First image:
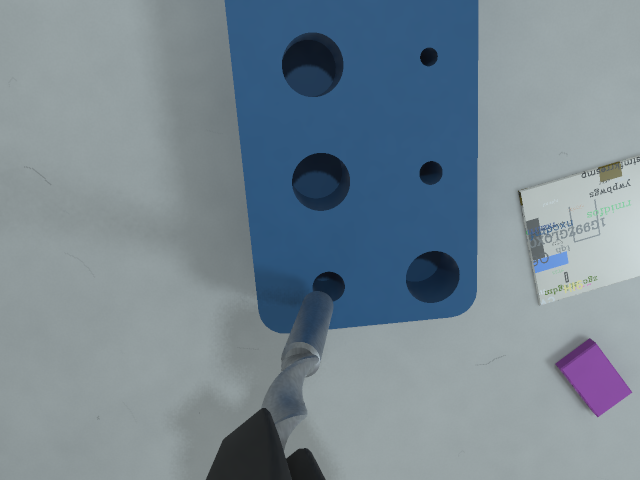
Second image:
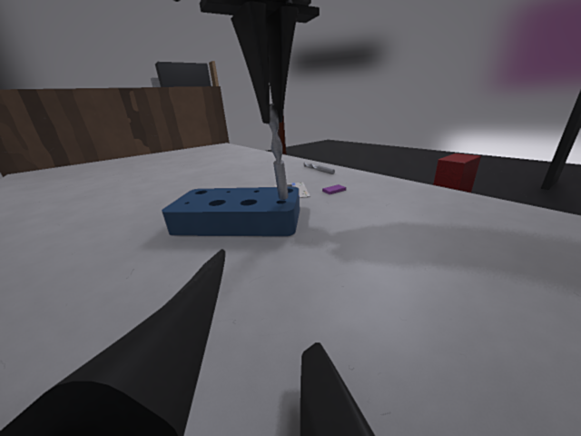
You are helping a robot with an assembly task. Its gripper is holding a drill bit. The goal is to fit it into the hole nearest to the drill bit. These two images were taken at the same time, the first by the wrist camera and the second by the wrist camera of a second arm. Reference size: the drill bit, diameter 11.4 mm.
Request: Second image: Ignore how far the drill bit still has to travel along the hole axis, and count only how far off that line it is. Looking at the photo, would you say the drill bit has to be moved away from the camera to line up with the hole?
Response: Yes
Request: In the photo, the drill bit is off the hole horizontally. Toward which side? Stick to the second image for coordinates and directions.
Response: The right side
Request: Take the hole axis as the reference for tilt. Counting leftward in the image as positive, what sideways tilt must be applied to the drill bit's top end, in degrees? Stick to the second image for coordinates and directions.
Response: -3°
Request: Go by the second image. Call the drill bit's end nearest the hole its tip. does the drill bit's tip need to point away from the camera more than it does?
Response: no
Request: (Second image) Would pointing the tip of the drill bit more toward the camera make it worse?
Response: No
